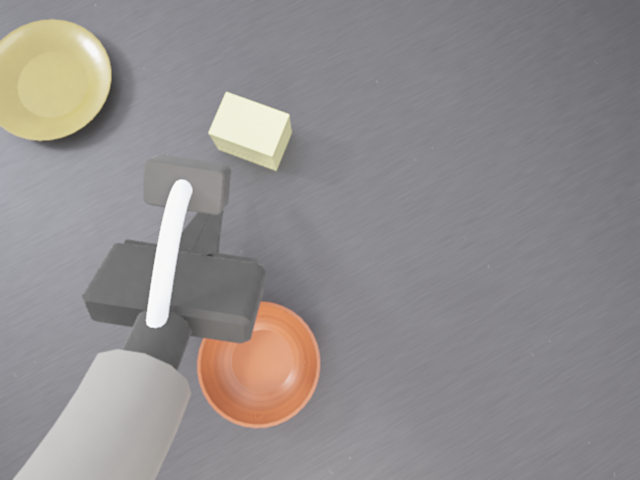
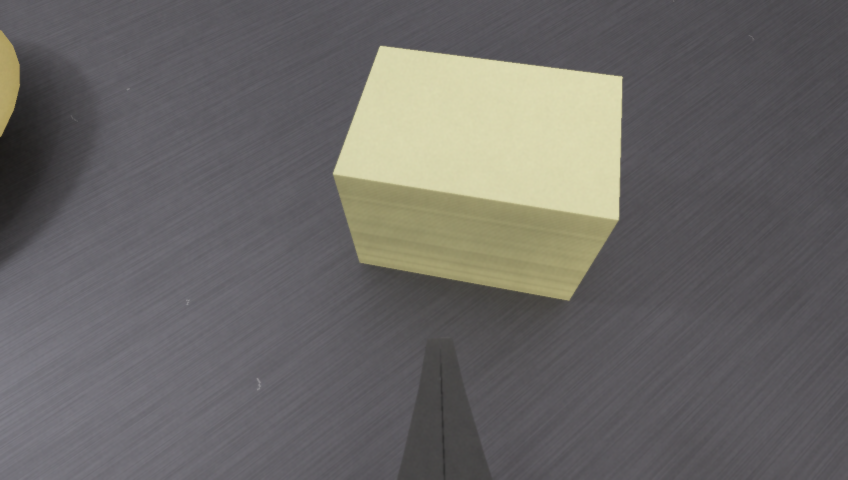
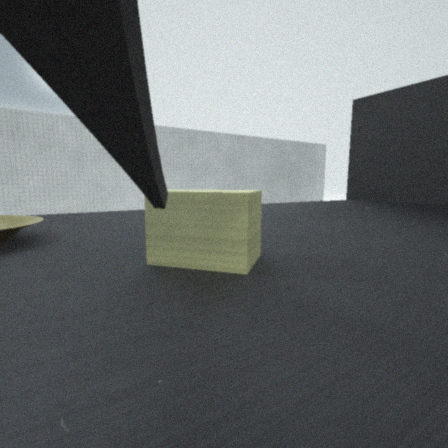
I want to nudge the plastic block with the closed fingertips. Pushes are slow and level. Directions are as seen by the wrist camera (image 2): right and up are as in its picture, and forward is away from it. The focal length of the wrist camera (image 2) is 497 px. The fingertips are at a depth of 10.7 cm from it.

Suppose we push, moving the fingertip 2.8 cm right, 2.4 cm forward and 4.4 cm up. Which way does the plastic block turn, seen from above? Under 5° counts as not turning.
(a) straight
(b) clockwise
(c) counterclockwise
c

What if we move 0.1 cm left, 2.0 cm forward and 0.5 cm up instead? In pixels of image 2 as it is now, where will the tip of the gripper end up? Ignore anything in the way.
(434, 313)

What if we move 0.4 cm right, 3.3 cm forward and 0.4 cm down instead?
(451, 340)

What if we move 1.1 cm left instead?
(387, 351)

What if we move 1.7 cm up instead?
(439, 271)

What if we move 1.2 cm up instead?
(439, 295)

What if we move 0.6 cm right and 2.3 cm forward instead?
(460, 331)
